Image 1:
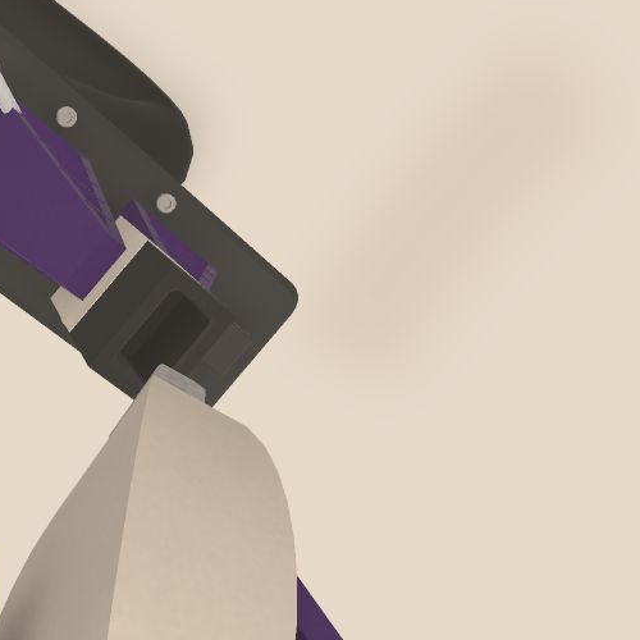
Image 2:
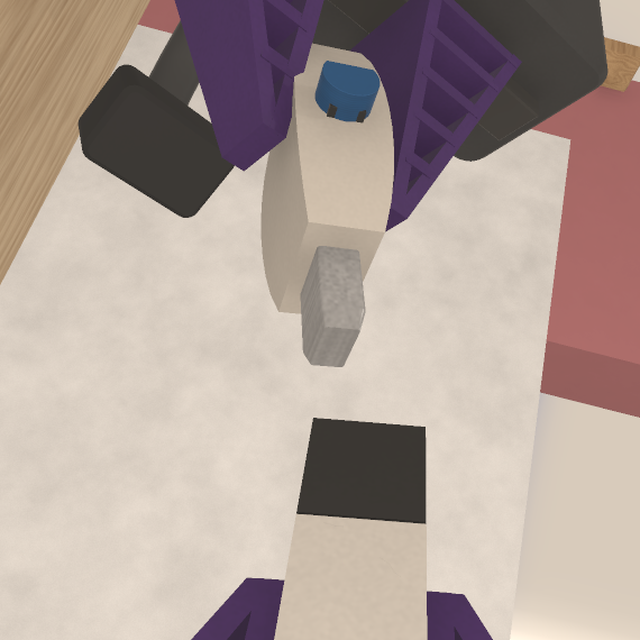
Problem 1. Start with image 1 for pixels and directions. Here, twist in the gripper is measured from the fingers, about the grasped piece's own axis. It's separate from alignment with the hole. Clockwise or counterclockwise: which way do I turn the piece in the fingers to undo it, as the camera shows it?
counterclockwise

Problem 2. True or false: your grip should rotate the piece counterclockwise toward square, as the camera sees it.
True

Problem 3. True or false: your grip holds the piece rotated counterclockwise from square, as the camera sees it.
False

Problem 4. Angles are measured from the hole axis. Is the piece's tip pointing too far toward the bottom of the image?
No

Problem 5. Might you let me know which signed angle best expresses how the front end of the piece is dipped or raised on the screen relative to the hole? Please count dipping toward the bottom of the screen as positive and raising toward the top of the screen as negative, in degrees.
-8°

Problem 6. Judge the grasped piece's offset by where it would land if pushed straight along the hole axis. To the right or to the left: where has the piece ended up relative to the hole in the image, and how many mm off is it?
To the left, 7.9 mm

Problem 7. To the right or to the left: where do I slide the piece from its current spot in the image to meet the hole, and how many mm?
To the right, 7.9 mm

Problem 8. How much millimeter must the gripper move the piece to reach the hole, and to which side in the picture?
7.9 mm to the right

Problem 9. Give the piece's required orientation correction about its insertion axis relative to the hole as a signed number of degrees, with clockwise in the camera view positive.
12°

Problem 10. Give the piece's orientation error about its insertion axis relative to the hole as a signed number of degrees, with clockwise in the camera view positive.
-12°

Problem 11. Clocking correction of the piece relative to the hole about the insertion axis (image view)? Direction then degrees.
CW 12 deg

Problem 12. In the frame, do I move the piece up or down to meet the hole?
down

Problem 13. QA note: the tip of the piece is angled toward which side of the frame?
Right

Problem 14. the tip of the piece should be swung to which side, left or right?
left

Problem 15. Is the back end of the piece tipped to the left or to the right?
left
